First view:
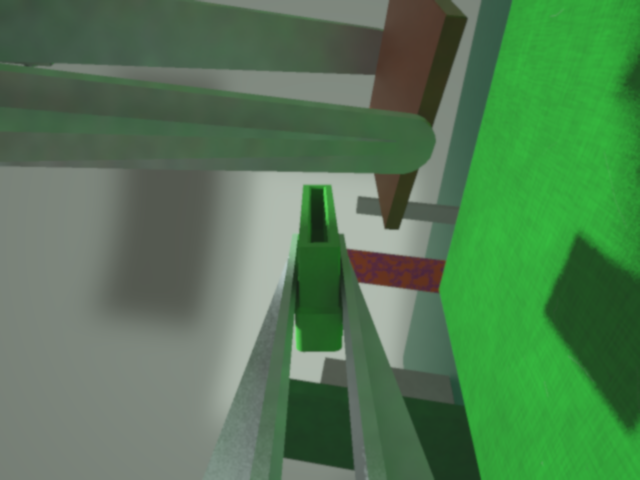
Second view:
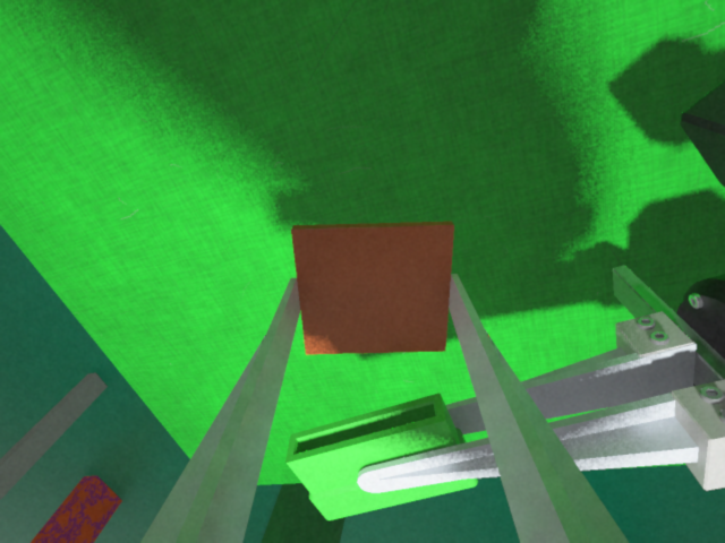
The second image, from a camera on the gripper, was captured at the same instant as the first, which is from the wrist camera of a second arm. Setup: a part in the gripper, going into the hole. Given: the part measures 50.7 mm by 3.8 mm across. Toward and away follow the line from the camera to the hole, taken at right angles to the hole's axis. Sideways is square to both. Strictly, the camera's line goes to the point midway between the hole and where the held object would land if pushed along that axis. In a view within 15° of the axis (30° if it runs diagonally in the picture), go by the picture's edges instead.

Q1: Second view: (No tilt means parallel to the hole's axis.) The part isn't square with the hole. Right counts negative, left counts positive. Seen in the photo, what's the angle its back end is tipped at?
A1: -20°
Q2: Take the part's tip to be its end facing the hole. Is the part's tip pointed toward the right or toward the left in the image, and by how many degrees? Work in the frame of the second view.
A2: Toward the left, 20°
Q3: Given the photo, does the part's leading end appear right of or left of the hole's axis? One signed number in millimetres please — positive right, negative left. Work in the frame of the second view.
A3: +17.5
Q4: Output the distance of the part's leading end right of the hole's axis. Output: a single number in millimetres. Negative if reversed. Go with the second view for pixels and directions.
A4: +17.5
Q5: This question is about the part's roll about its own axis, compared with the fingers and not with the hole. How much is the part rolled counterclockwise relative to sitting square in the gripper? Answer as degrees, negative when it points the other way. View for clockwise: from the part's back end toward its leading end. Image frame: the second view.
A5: 0
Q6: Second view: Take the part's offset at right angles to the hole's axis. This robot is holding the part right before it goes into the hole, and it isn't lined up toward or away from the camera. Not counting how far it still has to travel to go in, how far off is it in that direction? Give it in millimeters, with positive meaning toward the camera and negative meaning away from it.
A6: -13.2 mm
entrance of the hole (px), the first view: (318, 209)
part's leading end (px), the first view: (379, 172)
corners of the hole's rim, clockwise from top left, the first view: (310, 186), (323, 186), (328, 241), (309, 241)
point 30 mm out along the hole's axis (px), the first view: (317, 119)
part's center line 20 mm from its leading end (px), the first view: (394, 109)
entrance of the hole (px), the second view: (362, 427)
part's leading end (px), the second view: (375, 350)
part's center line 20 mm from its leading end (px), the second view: (374, 303)
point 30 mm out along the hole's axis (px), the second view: (326, 369)
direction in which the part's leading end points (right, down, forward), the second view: [0.03, 0.89, 0.45]
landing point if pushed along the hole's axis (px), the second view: (390, 380)
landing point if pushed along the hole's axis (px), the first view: (375, 221)
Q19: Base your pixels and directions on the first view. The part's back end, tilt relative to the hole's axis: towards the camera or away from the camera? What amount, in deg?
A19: towards, 20°
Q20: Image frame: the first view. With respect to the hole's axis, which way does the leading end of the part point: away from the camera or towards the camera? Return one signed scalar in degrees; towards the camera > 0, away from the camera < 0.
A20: -20
